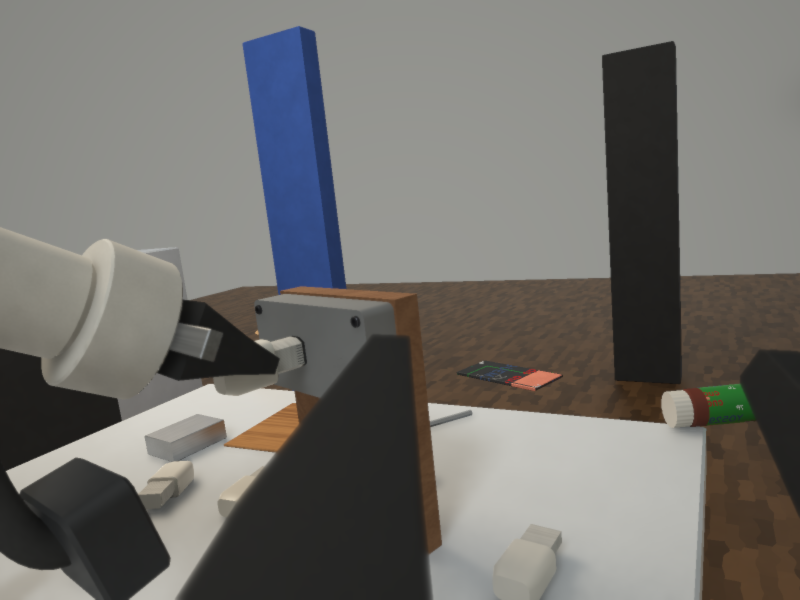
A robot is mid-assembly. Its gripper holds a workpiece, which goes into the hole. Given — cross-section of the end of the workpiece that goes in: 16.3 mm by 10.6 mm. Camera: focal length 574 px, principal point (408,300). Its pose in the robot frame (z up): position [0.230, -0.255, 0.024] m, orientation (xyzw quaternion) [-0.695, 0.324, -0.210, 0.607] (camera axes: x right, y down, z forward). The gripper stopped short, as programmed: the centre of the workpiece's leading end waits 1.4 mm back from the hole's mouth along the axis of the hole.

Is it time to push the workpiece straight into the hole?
Yes. It's lined up and straight, so push it straight in.
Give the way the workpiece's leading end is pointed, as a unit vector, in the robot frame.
[1.00, 0.00, 0.00]
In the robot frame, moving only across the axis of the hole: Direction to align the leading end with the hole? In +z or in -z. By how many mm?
0 mm
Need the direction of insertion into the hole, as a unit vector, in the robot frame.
[1.00, 0.00, 0.00]
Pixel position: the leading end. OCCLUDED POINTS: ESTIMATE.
(297,352)
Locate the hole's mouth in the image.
(299,351)
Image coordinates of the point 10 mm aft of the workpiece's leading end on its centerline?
(281,357)
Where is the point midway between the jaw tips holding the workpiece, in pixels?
(264,363)
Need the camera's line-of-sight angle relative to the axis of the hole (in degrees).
58
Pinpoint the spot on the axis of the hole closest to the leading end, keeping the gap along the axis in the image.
(297,352)
